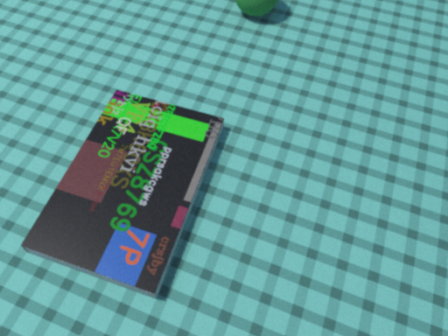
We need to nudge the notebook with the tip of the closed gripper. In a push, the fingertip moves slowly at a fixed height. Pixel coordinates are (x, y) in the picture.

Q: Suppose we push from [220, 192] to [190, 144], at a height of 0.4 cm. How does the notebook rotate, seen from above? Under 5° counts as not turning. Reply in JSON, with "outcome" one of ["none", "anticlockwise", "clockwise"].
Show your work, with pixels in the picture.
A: In the picture, it goes mostly up.
The center of mass is at [133, 179].
The push's line passes right of the center of mass.
Pushing up, right of the center of mass, turns it counterclockwise.
Answer: {"outcome": "anticlockwise"}
